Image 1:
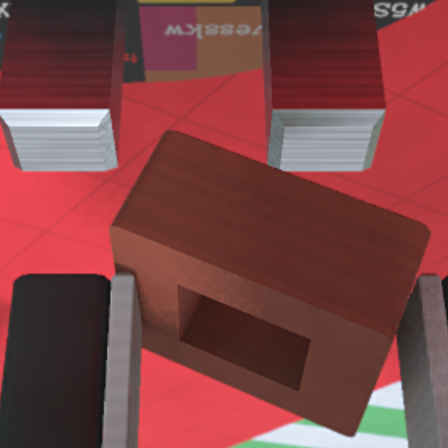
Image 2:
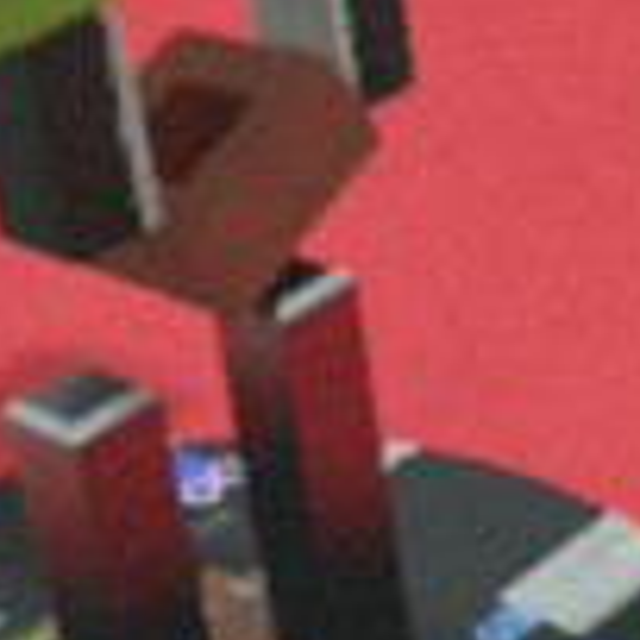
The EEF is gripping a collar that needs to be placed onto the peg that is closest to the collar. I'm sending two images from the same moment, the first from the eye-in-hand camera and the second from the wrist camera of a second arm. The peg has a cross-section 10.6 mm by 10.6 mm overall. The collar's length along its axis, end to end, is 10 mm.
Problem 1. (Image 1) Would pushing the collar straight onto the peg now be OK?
No. Swing the collar's tail end 23.6° to the right and 5.1° further from the camera, pivoting on its leading end. Shift the collar 4.3 mm to the right. Then guide it straight on.
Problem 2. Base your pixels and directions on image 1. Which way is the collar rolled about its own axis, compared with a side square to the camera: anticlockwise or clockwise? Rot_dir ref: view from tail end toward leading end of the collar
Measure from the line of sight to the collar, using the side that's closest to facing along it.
Anticlockwise
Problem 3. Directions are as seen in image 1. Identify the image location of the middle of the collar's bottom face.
(284, 241)
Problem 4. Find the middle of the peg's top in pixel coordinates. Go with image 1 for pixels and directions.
(324, 149)
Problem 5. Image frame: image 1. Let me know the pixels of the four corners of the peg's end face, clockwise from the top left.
(284, 126), (373, 126), (361, 171), (279, 171)
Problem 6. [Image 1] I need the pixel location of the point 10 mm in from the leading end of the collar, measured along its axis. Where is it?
(242, 335)
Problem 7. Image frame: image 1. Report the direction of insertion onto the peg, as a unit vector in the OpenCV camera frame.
[0.00, -0.83, 0.55]
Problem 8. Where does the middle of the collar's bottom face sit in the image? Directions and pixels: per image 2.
(232, 204)
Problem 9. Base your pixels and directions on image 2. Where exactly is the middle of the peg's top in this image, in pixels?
(280, 275)
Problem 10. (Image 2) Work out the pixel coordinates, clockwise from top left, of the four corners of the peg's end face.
(222, 283), (281, 248), (338, 268), (278, 304)
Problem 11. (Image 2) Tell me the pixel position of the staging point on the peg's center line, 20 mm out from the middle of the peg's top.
(248, 92)
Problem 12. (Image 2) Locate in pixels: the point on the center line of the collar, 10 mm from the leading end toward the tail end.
(182, 134)
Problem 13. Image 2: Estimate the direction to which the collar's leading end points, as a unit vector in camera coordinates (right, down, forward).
[0.44, 0.64, 0.63]
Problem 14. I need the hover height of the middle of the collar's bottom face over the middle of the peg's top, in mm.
9.9 mm
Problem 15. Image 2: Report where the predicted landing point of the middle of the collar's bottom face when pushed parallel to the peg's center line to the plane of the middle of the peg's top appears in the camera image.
(248, 294)
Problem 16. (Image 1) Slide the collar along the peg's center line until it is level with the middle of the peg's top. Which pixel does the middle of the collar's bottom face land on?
(280, 149)
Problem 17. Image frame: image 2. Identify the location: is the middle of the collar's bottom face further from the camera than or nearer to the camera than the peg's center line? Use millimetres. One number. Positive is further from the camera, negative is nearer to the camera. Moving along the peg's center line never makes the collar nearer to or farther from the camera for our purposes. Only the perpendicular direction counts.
-2.7
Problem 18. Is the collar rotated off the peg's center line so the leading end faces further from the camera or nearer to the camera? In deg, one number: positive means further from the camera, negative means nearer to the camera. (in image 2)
+13.7
